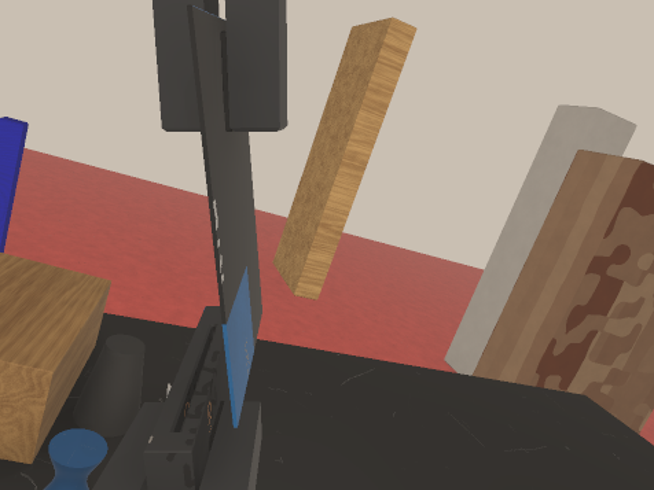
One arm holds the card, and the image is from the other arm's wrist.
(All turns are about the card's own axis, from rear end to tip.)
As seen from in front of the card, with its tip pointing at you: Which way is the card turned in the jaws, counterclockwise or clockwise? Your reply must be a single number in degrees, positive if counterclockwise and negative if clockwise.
-5
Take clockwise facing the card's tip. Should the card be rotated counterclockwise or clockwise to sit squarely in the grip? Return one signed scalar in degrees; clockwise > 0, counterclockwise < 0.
-5
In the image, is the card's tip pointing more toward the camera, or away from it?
Away
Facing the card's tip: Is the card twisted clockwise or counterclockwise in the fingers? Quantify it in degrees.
5 degrees clockwise
